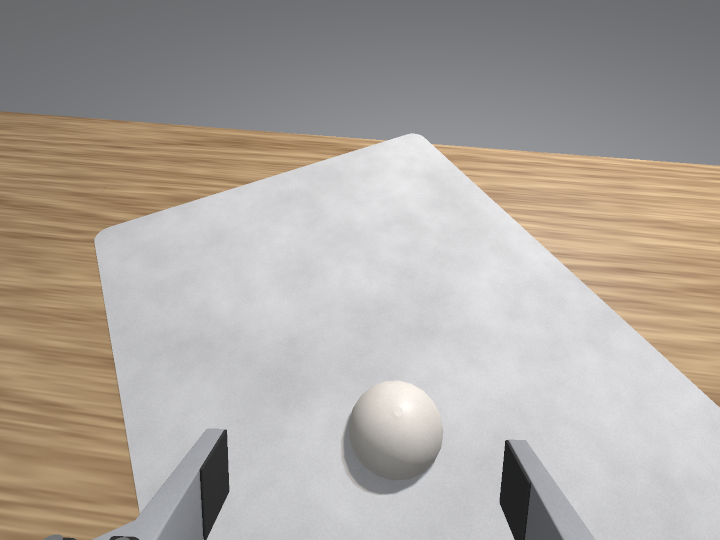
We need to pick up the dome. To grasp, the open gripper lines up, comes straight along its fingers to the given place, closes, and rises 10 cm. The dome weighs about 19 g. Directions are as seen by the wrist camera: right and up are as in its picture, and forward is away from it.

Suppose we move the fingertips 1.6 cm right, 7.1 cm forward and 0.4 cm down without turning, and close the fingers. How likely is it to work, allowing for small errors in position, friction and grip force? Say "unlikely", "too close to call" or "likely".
likely
